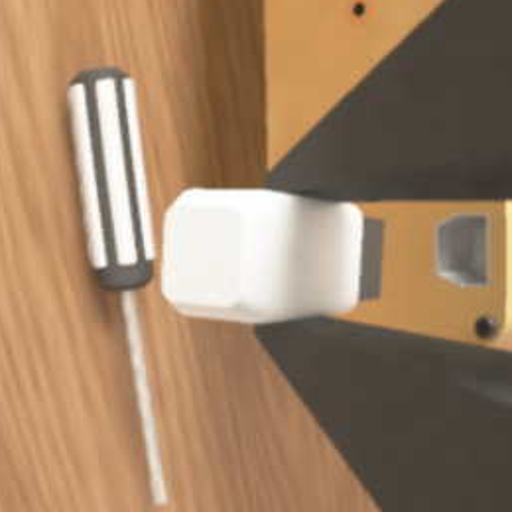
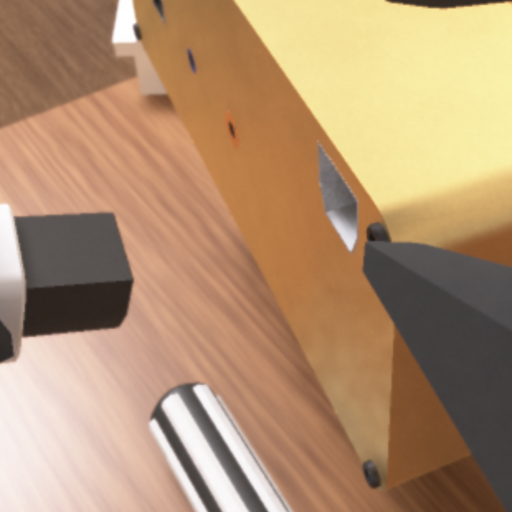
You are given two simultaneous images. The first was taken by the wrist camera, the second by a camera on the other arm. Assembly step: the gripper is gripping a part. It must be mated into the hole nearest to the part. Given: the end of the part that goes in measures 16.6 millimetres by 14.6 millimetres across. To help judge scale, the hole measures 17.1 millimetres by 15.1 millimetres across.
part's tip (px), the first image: (351, 257)
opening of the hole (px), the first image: (461, 249)
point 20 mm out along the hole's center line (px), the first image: (415, 251)
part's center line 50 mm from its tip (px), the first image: (215, 254)
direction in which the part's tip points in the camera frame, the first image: [0.53, -0.06, 0.85]
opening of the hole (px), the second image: (337, 202)
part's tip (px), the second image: (118, 274)
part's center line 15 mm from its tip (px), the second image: (28, 281)
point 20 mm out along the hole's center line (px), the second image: (236, 233)
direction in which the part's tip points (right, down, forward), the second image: [0.88, -0.04, 0.46]
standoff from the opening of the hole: 41.9 mm
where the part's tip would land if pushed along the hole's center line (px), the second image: (339, 207)
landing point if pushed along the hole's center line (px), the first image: (459, 252)

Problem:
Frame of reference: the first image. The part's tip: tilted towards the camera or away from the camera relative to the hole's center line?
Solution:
away

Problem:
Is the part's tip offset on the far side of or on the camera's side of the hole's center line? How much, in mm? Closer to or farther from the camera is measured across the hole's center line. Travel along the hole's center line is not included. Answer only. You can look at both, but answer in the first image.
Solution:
far side, 0.7 mm

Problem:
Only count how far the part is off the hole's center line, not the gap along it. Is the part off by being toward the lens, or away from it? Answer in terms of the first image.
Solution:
Away from the lens, 0.7 mm.

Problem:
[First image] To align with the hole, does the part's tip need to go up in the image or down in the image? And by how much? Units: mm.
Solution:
up, 0.5 mm

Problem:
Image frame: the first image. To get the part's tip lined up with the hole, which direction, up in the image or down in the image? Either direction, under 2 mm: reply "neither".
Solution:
neither

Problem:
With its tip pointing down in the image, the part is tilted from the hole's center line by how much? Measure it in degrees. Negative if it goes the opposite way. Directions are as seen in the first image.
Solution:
1.7

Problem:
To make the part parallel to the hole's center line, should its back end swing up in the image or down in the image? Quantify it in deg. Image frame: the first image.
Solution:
down, 1.7°

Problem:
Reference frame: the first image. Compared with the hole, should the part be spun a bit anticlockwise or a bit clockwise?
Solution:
anticlockwise

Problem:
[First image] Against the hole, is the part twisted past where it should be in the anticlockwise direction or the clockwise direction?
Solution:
clockwise

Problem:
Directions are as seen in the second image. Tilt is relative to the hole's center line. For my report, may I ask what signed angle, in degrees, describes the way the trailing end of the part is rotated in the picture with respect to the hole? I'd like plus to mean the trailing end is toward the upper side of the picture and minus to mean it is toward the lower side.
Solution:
+12.8°

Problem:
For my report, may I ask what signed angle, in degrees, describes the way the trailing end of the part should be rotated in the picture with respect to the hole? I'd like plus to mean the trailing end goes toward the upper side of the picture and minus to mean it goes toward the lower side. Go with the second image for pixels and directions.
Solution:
-12.8°
